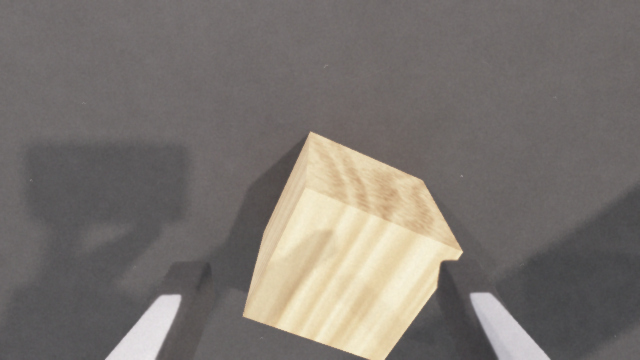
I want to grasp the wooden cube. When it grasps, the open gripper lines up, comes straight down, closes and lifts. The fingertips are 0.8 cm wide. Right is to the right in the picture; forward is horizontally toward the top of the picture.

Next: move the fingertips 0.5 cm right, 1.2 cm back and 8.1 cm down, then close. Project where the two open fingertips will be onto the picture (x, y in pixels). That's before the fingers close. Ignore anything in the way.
[278, 178] and [393, 177]

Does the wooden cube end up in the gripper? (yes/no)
no
